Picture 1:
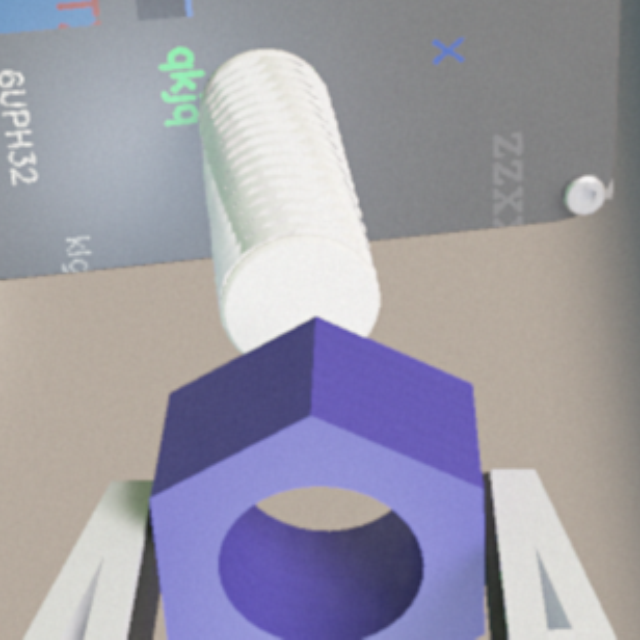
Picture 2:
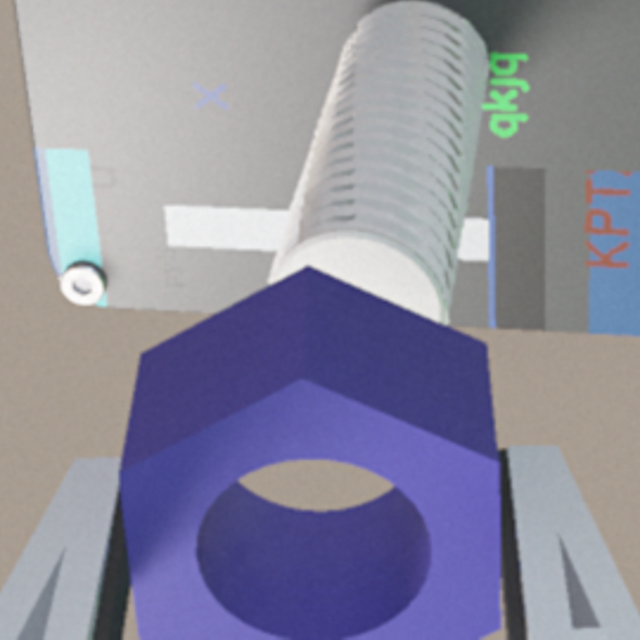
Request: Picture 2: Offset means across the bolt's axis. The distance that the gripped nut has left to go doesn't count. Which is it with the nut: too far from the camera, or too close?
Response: Too close to the camera, 3.6 mm.

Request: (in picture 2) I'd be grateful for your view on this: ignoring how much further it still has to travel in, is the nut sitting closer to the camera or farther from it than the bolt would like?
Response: closer

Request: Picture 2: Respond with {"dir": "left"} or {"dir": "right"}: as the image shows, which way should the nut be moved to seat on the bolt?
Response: {"dir": "right"}

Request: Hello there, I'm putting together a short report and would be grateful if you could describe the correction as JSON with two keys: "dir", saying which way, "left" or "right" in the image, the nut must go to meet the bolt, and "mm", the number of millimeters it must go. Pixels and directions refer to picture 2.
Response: {"dir": "right", "mm": 0.8}

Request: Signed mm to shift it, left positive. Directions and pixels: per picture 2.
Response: -0.8 mm

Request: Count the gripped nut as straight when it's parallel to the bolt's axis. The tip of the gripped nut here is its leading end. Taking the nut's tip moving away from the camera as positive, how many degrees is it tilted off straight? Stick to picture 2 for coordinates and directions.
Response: 2°

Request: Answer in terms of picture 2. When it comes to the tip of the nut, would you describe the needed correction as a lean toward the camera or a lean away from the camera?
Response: Toward

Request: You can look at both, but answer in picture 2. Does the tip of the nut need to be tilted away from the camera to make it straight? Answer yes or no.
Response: no

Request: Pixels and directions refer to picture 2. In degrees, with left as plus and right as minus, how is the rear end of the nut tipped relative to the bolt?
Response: -8°

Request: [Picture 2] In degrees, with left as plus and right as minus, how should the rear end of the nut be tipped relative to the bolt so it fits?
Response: +8°
